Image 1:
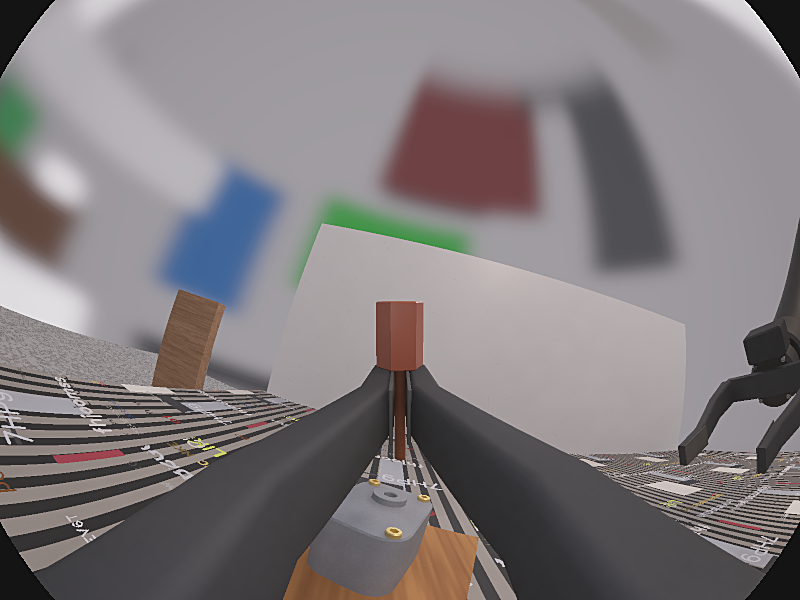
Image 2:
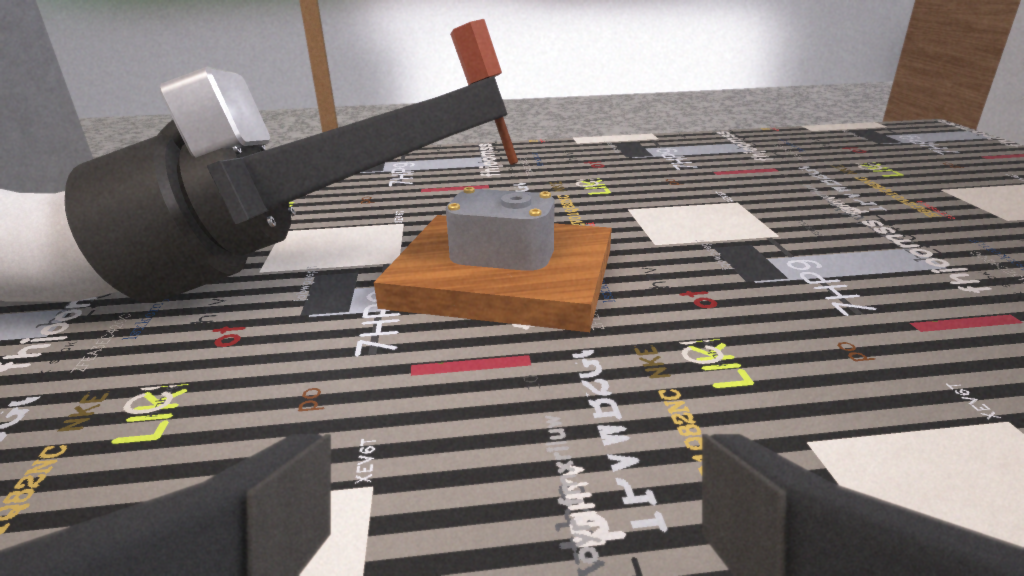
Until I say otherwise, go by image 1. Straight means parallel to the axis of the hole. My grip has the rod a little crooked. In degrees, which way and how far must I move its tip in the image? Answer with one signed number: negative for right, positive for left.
12°
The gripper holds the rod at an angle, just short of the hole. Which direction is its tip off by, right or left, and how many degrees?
Right, 12 degrees
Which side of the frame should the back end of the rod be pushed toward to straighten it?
Right
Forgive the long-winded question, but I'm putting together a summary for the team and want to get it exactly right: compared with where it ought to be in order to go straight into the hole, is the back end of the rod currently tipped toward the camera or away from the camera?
Toward
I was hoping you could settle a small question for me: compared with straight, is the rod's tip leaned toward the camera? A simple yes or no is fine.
No
